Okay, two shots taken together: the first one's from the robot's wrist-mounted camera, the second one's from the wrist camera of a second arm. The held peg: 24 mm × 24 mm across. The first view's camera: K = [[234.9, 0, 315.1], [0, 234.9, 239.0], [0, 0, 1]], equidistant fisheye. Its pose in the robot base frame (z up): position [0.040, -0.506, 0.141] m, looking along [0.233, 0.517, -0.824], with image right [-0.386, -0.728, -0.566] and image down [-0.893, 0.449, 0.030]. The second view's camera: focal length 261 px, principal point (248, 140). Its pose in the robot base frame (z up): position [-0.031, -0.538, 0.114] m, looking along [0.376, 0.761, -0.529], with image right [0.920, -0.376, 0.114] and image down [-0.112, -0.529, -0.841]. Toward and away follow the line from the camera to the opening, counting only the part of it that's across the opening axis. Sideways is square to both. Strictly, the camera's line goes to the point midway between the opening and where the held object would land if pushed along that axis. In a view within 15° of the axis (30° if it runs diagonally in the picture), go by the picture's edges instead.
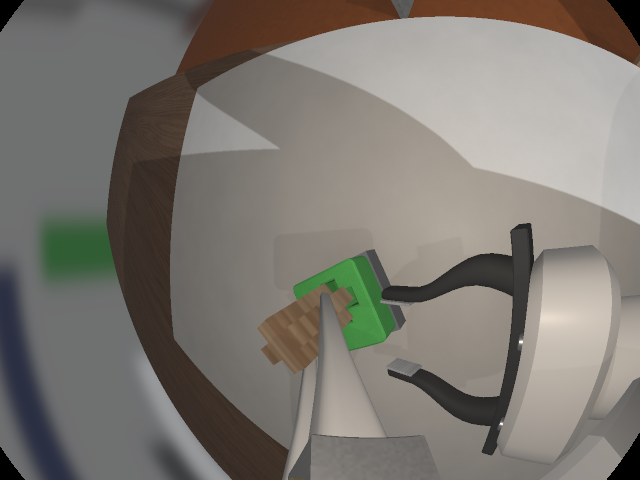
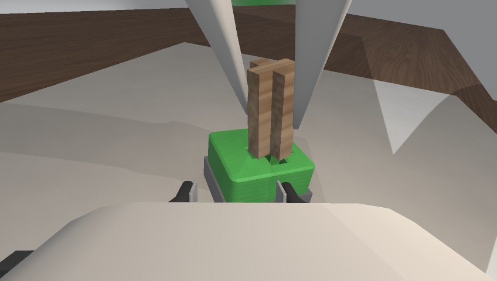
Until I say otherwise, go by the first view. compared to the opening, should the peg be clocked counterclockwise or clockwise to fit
clockwise
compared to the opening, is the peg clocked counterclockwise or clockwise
counterclockwise
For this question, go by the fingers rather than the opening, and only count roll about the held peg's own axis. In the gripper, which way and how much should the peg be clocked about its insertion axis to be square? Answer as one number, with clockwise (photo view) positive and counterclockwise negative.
-29°
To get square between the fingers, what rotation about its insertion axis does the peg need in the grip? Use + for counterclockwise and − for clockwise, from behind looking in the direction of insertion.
29°
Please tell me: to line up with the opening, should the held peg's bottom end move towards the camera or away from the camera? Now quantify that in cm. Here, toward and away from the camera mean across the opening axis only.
0.00 cm
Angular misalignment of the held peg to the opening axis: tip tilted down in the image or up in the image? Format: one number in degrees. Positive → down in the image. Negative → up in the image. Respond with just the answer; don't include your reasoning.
-8
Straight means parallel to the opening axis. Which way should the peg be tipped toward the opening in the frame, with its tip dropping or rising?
dropping
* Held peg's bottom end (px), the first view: (333, 304)
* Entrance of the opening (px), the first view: (335, 303)
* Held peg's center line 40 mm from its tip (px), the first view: (289, 340)
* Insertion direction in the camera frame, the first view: [0.57, -0.03, 0.82]
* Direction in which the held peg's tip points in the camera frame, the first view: [0.51, -0.15, 0.85]
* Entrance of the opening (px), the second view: (269, 149)
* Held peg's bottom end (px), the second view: (270, 147)
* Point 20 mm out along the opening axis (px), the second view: (275, 118)
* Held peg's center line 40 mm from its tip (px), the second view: (273, 78)
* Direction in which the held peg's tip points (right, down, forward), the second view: [0.02, 0.82, 0.57]
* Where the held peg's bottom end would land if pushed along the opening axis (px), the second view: (269, 149)
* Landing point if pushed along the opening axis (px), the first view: (335, 303)
